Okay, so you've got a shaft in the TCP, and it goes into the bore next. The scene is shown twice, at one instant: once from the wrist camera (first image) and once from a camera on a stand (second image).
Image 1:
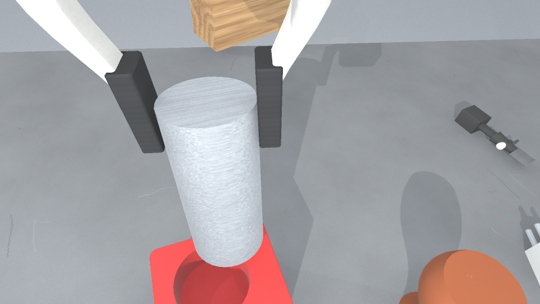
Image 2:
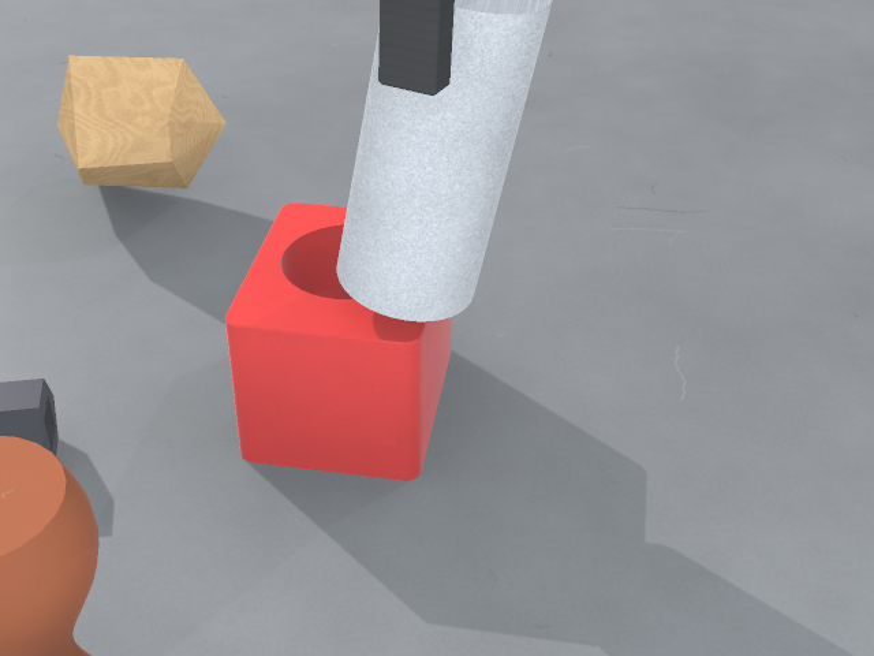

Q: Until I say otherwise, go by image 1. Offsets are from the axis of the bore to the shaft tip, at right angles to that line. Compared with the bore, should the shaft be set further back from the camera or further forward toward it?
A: Further forward
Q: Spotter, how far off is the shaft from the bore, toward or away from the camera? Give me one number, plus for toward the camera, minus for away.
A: -16.5 mm
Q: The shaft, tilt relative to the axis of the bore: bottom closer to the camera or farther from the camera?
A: closer
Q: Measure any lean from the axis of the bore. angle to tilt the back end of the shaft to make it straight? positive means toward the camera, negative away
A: +10°
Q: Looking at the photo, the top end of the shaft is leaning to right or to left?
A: left
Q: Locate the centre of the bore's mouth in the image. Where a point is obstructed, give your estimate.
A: [212, 280]
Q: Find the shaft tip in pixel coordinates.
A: [228, 235]
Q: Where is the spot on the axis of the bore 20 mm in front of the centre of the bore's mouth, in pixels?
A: [207, 262]
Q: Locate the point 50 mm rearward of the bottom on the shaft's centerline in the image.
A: [214, 149]
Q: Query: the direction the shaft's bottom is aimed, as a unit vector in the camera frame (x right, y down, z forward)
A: [0.01, 0.77, 0.64]
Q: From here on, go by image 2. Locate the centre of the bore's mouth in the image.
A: [349, 260]
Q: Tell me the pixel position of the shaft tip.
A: [405, 278]
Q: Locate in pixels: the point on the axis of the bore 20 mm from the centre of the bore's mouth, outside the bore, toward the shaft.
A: [346, 185]
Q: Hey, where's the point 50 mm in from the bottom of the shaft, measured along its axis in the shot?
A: [451, 74]
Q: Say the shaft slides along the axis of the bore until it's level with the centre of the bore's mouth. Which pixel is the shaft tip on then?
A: [406, 294]
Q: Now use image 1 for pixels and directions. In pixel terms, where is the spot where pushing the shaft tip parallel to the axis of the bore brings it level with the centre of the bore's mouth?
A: [229, 239]
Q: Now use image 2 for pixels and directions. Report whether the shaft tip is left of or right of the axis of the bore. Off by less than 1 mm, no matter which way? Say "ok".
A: right
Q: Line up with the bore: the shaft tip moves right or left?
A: left
